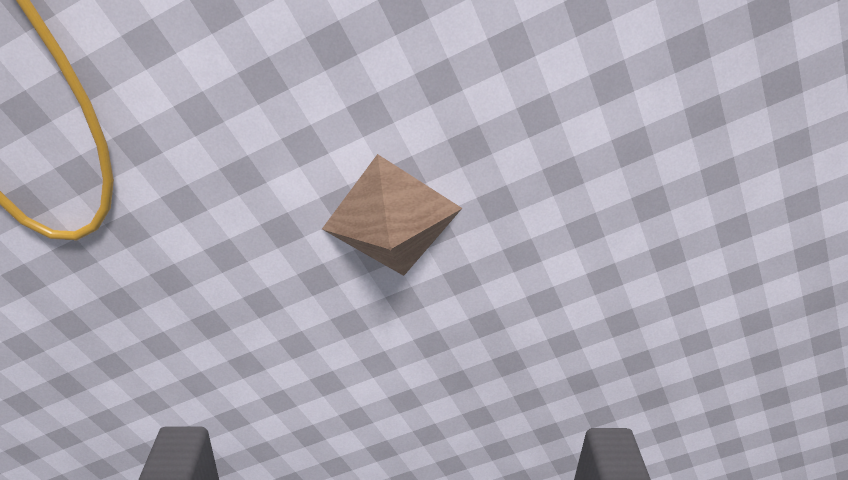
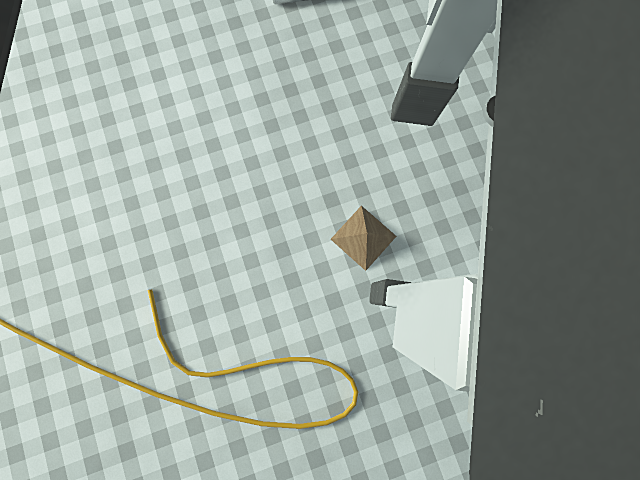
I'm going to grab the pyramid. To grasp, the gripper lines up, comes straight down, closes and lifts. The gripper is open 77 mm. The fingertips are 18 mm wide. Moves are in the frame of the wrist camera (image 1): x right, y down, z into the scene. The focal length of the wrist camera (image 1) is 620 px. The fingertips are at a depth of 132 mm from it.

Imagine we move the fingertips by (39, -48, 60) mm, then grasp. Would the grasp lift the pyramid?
No
